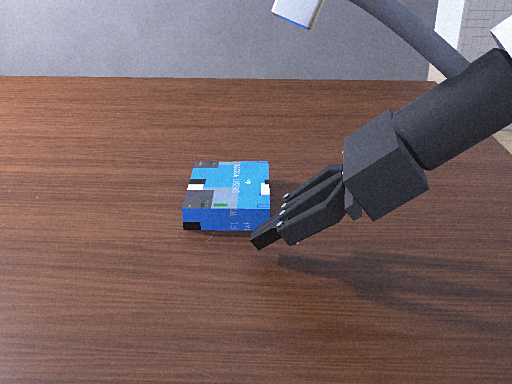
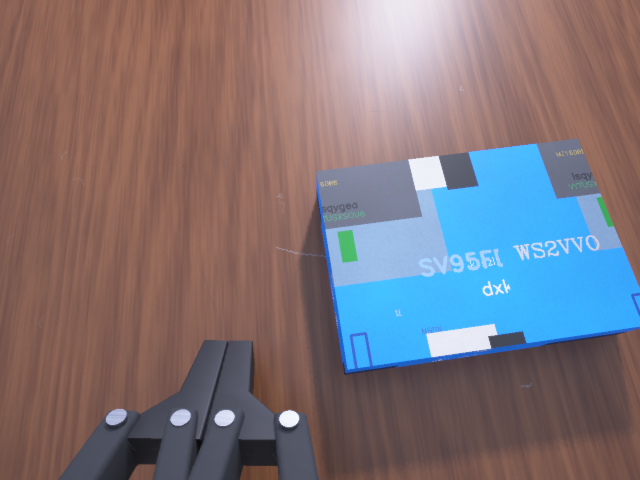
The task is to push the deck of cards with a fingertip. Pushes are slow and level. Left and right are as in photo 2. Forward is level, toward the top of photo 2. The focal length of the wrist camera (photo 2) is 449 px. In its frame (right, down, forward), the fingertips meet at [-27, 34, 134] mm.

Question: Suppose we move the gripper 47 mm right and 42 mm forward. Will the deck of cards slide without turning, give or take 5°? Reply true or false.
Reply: false
